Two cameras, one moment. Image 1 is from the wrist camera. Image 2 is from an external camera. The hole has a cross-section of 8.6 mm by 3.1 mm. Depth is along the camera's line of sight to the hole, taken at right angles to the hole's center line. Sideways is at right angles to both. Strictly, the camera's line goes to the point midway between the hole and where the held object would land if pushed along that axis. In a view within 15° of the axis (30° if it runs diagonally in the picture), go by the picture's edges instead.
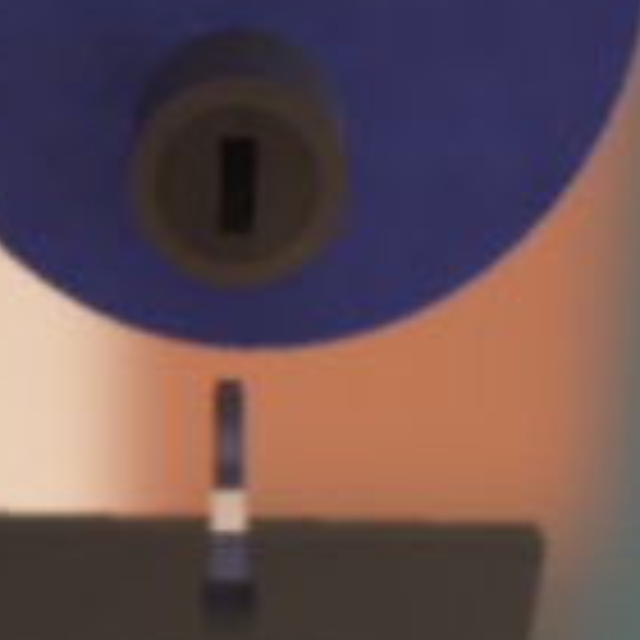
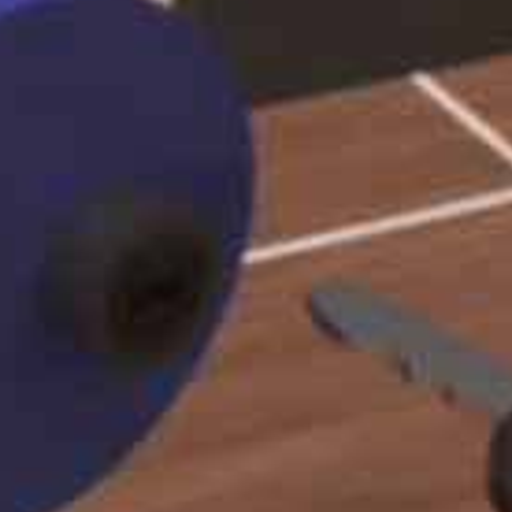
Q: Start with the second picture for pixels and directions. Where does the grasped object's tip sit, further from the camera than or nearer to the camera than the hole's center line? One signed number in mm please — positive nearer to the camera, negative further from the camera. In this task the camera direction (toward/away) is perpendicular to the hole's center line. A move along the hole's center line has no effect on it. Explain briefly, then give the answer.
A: The second picture: leading end at [314, 294], hole at [157, 293]
The first picture: leading end at [228, 391], hole at [237, 187]
Let g be the gap along the axis, d the offset away from the second picture's camera, and s the offset downward in the second picture
s ≈ -8.4 mm
In the second picture it looks 14.0 mm out along the axis: 0.76 g + 0.64 d + 0.01 s = 14.0
In the first picture it looks -0.9 mm across the axis (right is positive): -0.7 d - 0.72 s = -0.9
Solving: g = 10.2 mm, d = 9.9 mm
Final answer: -9.9
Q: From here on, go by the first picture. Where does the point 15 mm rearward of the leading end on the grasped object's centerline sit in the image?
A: [228, 506]
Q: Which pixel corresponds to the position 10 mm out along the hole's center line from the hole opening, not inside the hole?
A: [238, 252]
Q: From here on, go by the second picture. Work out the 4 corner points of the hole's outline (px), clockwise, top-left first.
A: [125, 294], [188, 266], [188, 292], [124, 320]
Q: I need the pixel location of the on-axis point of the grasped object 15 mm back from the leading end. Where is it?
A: [417, 354]
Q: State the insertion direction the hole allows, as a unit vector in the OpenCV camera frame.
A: [-0.67, -0.34, 0.66]
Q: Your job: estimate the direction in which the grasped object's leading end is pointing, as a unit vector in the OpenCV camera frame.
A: [-0.68, -0.33, 0.65]
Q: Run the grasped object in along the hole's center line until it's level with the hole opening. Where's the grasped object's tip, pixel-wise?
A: [249, 255]
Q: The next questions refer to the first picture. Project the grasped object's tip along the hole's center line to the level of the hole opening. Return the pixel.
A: [228, 323]
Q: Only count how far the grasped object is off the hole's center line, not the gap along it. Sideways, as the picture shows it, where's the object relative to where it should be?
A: Too far left
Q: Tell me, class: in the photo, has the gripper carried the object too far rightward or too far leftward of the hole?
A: It has carried it too far leftward.
